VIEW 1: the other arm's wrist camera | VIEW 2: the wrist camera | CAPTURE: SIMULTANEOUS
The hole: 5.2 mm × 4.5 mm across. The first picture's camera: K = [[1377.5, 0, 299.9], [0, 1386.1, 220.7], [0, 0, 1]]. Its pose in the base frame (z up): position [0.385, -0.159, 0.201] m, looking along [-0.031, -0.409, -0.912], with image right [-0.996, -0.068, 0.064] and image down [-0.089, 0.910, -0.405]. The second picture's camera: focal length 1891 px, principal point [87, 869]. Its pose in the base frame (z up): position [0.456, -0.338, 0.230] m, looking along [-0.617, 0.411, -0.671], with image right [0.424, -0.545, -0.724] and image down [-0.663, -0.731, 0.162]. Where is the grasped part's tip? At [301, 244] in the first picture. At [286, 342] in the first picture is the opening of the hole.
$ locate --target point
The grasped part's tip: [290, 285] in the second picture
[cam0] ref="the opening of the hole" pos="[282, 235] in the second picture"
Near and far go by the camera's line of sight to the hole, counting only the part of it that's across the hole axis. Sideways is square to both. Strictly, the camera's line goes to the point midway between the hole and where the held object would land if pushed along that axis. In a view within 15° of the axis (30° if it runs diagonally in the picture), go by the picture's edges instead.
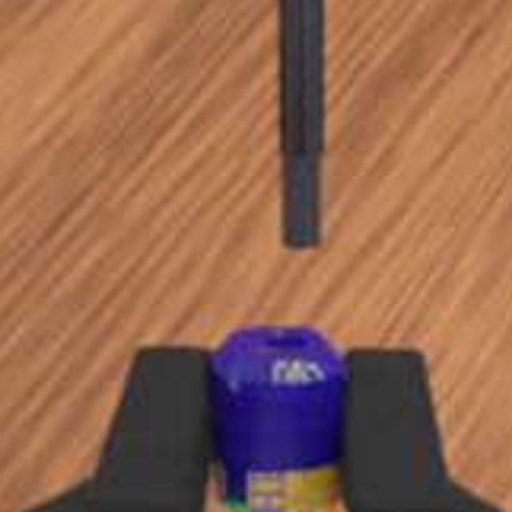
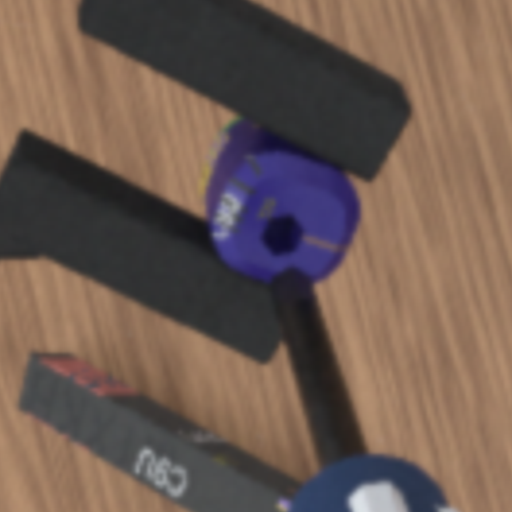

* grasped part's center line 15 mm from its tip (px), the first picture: [301, 106]
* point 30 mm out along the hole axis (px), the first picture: [284, 67]
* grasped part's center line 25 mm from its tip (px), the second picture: [318, 377]
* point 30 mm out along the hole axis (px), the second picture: [324, 341]
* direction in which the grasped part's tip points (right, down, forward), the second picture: [-0.03, -0.61, 0.79]
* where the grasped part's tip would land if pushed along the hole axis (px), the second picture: [276, 249]
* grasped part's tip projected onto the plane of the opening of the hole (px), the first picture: [302, 341]
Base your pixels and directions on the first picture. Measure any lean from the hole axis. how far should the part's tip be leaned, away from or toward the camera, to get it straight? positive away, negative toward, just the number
-2°
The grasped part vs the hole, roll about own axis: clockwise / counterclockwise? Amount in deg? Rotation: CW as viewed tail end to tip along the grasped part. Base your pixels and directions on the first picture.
20 degrees counterclockwise
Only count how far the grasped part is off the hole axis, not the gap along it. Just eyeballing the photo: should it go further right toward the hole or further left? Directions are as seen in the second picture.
It should go further right.
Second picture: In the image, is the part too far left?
Yes
